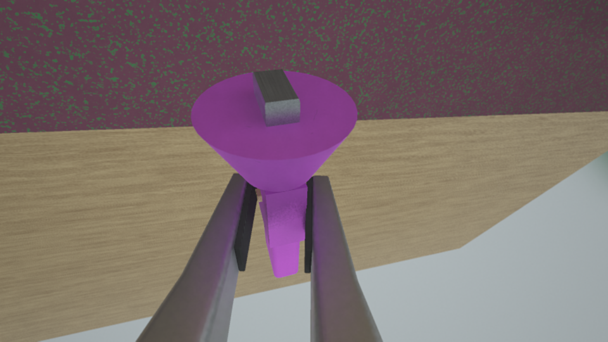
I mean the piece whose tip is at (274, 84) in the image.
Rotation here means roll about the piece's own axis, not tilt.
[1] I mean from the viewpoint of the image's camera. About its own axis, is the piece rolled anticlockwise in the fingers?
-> Yes
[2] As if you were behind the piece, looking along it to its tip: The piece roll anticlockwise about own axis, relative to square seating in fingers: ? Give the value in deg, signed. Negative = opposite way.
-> -17.3
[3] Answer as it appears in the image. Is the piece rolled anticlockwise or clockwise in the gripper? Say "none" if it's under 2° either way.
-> Anticlockwise
